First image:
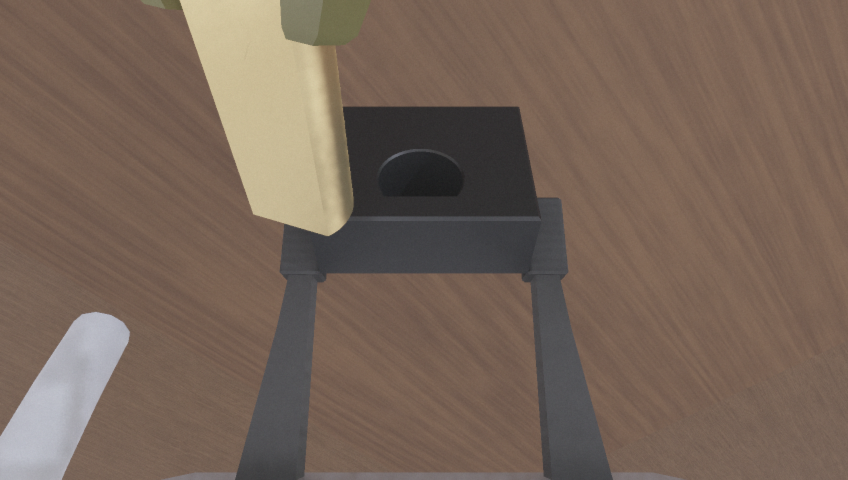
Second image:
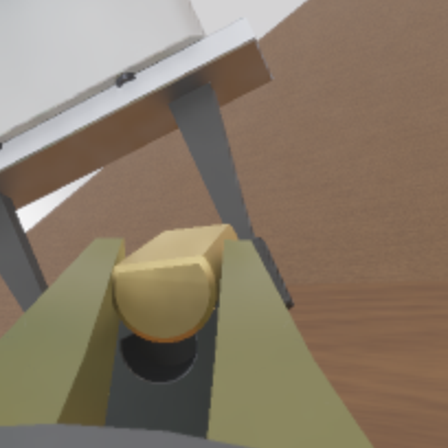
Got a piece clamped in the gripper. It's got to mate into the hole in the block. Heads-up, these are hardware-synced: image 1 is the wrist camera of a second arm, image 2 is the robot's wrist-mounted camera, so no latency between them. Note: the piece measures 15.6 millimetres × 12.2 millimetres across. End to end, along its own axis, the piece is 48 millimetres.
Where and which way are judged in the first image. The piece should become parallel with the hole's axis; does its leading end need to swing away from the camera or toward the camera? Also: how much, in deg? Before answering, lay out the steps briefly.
If it were straight, the piece would be seen about 45° from end-on
It's seen about 44° from end-on
Its back end leans 45 - 44 = 1° toward the camera, so its leading end points away from the camera
=> toward, 1 degree
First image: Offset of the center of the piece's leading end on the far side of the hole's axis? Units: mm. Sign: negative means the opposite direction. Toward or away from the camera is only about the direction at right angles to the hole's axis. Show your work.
The first image: leading end at [304, 209], hole at [420, 177]
The second image: leading end at [200, 249], hole at [158, 346]
Let g be the gap along the axis, d the offset away from the first image's camera, and s the offset to the right in the first image
s ≈ -20.3 mm
In the first image it looks -4.9 mm out along the axis: 0.73 g + 0.68 d + 0.1 s = -4.9
In the second image it looks -3.2 mm across the axis (right is positive): 0.93 d - 0.38 s = -3.2
Solving: g = 7.0 mm, d = -11.7 mm
=> -11.7
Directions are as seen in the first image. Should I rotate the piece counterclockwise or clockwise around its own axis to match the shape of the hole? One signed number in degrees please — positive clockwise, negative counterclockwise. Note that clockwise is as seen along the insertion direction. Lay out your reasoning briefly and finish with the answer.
Across its leading end, its midline runs from [267, 198] to [344, 220]
Matched to the hole, that would run from [261, 208] to [347, 209]
So it's rolled about 19° clockwise
=> -19
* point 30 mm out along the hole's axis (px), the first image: [419, 23]
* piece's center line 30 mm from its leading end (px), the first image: [263, 28]
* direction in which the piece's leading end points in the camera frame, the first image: [-0.02, 0.64, 0.77]
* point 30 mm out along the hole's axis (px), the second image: [135, 384]
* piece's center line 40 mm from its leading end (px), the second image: [170, 282]
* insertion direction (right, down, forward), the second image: [0.00, -0.23, 0.97]
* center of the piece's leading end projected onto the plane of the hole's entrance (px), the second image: [203, 245]
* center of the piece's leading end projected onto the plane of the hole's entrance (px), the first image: [312, 237]
